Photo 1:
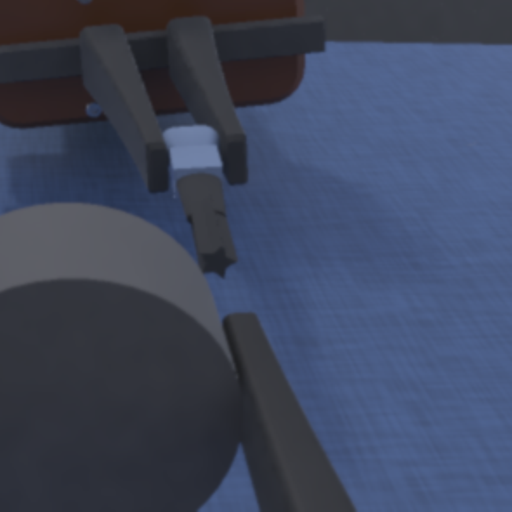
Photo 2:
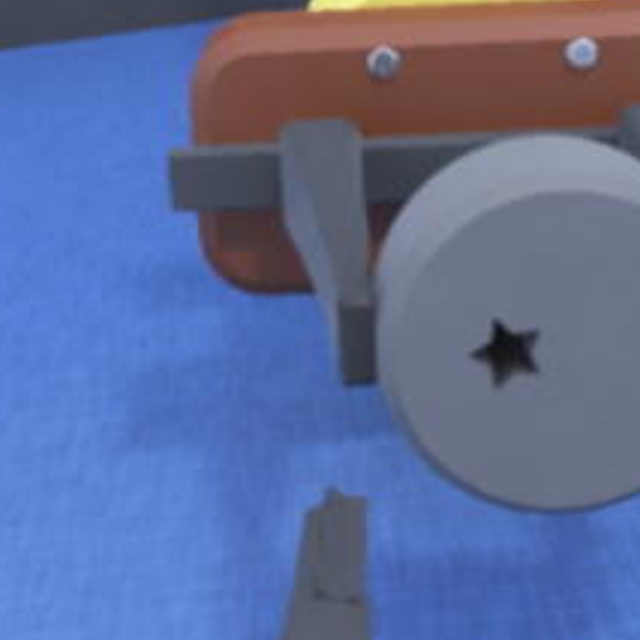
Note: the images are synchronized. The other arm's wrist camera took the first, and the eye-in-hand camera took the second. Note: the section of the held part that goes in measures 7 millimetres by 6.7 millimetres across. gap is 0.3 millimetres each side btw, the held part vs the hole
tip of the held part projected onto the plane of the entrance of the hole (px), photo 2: [337, 419]
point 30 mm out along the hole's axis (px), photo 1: [95, 211]
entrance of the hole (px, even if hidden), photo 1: [108, 324]
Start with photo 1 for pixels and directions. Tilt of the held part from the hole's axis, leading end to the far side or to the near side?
near side
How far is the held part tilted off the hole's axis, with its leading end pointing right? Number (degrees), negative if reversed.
-3
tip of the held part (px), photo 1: [217, 262]
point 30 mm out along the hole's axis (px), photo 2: [543, 467]
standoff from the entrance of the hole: 23.3 mm
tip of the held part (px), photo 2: [339, 511]
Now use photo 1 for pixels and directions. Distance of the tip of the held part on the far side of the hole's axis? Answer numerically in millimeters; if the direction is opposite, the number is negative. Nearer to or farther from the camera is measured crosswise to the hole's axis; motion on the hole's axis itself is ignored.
10.9
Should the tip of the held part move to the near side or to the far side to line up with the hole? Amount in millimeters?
near side, 10.9 mm
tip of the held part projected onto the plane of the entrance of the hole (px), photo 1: [248, 357]
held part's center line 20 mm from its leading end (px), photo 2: [327, 627]
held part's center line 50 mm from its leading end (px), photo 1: [189, 142]
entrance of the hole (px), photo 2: [507, 354]
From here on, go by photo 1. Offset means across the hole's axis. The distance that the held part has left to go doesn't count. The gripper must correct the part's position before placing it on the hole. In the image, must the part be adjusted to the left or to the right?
To the left
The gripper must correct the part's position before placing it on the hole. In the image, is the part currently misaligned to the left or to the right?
To the right
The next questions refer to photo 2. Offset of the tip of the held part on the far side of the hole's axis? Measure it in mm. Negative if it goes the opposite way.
4.8
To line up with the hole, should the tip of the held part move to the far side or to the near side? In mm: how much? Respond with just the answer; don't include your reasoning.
near side, 4.8 mm
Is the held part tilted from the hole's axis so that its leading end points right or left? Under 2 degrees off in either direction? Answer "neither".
right
